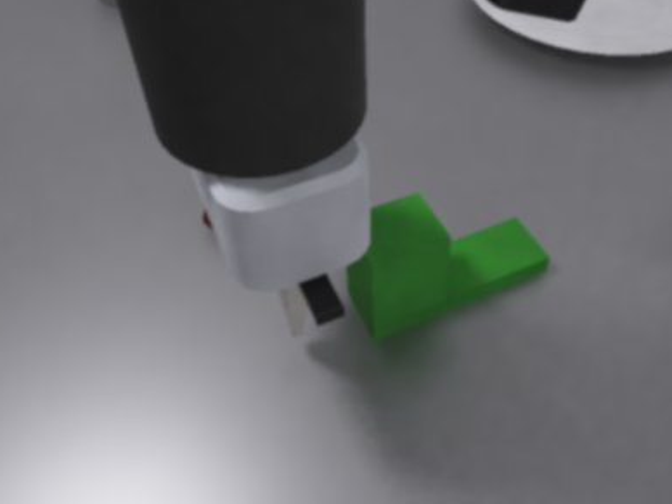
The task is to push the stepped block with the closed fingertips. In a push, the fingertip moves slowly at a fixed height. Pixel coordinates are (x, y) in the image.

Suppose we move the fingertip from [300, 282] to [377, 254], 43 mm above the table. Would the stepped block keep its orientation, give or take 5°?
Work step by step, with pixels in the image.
In the image, it goes mostly right.
The center of mass is at [417, 265]. Projected to the push's height, it's at [419, 239].
The push's line passes through the center of mass.
Pushing right, through the center of mass, slides it with almost no turn.
Answer: Yes
